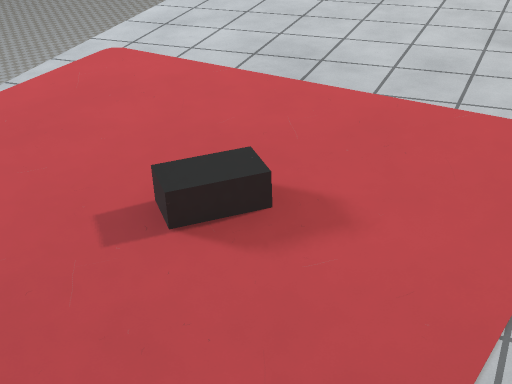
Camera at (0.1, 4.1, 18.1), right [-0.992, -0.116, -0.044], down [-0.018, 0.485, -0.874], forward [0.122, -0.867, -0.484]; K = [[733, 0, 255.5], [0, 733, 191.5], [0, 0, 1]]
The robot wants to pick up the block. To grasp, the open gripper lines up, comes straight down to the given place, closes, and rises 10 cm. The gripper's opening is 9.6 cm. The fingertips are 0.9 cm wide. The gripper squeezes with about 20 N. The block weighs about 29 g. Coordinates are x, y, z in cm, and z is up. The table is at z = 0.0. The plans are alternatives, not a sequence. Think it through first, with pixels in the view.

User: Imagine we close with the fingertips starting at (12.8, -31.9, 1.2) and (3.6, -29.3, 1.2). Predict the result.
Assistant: Open fingertips: (117, 139) and (278, 162)
Their height above the table: 1.2 cm
Way in: clear.
The fingers overlap it by 0.8 cm from their tips.
They only catch its edge, so the first finger pushes it aside.
Answer: A finger catches its edge, and pushes it aside.

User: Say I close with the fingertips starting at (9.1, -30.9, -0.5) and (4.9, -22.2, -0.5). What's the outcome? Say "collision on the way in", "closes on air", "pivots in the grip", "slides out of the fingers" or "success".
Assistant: Open fingertips: (181, 176) and (234, 268)
Their height above the table: -0.5 cm
Way in: a finger hits the table at (244, 259).
Answer: collision on the way in

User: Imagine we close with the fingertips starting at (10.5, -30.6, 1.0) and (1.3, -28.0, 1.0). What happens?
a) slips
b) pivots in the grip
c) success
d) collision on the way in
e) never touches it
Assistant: Open fingertips: (153, 152) and (322, 178)
Their height above the table: 1.0 cm
Way in: clear.
The fingers overlap it by 1.0 cm from their tips.
They meet a corner or a slope.
That's too steep for friction to hold.
Answer: a

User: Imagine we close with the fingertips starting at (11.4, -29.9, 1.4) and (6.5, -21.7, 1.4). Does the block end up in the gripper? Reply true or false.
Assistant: Open fingertips: (132, 151) and (193, 238)
Their height above the table: 1.4 cm
Way in: clear.
The fingers overlap it by 0.6 cm from their tips.
Width at the pads: 3.0 cm
Once gripped, the pads press on it head-on.
Weight: about 29 g
Center of mass: (211, 186), 2.5 cm horizontally from the middle of where it's gripped
The pads can hold that.
Answer: true

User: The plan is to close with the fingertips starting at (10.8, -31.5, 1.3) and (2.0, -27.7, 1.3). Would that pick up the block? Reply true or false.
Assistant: Open fingertips: (152, 141) and (308, 176)
Their height above the table: 1.3 cm
Way in: clear.
The fingers overlap it by 0.7 cm from their tips.
They only catch its edge, so the first finger pushes it aside.
Answer: false
